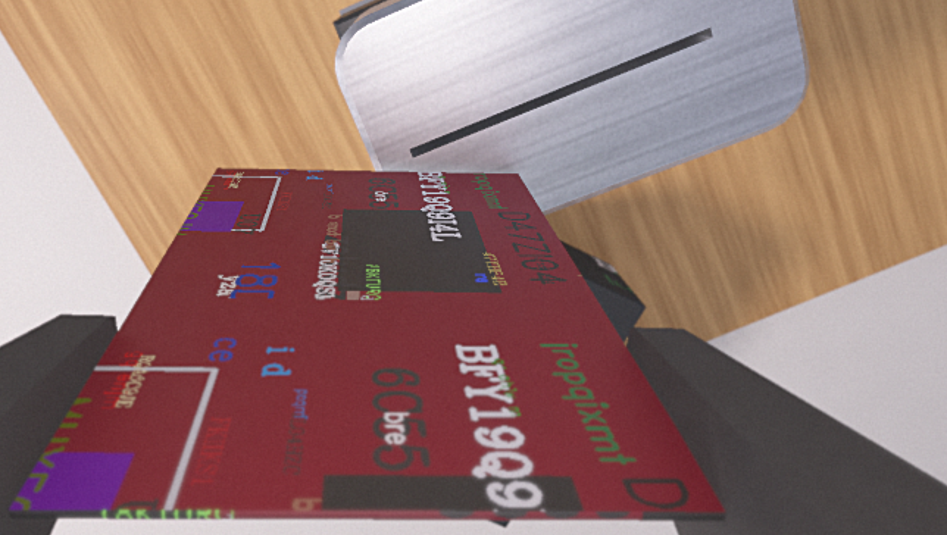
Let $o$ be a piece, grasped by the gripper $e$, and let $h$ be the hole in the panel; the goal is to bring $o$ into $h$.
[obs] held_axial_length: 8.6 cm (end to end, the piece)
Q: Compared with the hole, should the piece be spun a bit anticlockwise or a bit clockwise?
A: anticlockwise
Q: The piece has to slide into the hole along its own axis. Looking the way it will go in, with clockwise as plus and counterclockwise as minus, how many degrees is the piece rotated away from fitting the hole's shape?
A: +24°
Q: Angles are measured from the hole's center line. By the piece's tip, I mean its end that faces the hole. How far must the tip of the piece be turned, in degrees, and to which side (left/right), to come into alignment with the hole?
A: 2 degrees, right
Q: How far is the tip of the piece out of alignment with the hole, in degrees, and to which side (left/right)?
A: 2 degrees, left
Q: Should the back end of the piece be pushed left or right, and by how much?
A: Left, 2°
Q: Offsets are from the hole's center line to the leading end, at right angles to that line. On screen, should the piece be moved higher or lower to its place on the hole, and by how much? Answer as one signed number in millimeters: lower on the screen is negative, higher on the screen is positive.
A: +13.3 mm
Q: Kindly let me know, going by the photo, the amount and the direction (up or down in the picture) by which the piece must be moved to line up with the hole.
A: Up, 13.3 mm
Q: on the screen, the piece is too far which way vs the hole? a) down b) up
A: a
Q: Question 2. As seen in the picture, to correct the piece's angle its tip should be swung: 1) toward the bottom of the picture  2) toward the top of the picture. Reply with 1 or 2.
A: 1
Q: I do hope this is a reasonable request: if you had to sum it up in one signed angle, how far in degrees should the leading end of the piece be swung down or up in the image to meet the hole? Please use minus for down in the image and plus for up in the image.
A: -3°
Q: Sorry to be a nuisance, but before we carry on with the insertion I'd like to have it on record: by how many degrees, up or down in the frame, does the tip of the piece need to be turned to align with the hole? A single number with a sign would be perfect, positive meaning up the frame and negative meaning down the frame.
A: -3°
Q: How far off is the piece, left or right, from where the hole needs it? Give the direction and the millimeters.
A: 33.0 mm left
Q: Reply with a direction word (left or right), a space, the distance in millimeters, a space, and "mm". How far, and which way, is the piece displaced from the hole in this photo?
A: left 33.0 mm
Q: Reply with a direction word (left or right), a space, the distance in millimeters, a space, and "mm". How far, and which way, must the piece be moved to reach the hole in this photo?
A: right 33.0 mm
